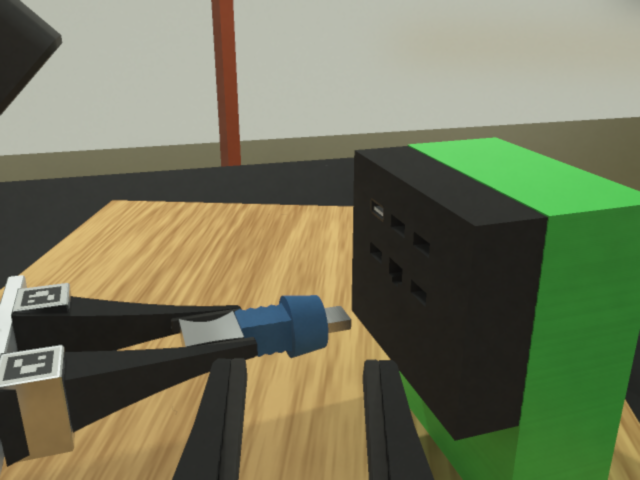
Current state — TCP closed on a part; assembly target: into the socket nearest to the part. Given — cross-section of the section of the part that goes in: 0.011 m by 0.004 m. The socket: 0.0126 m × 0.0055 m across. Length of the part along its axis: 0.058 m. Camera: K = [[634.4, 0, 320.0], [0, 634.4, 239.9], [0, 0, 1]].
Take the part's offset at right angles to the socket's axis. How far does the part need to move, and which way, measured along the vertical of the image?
5 mm toward the top

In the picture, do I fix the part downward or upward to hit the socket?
Fix it upward in the picture.

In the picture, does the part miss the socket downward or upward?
It misses downward in the picture.

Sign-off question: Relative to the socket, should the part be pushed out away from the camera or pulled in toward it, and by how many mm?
In toward the camera, 3 mm

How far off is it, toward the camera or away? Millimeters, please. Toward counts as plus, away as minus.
-3 mm

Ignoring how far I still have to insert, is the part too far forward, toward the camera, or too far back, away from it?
It's too far back.
